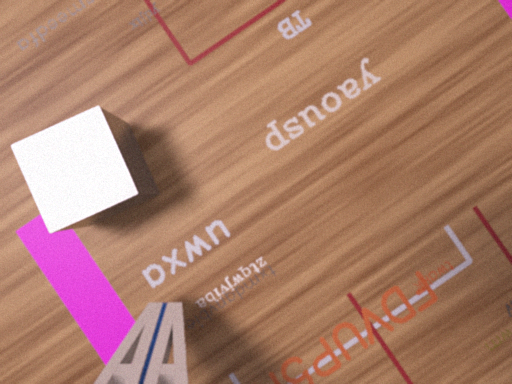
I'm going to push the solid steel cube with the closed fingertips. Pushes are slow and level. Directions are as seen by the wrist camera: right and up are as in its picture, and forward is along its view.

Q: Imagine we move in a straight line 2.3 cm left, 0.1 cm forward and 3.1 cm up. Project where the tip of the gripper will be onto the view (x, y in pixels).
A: [92, 205]

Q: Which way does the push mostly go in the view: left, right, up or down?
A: up

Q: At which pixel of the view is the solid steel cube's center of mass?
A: [93, 172]

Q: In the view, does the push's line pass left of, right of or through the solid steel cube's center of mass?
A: Left of it

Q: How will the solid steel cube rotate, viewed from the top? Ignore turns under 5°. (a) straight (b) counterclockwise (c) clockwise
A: c
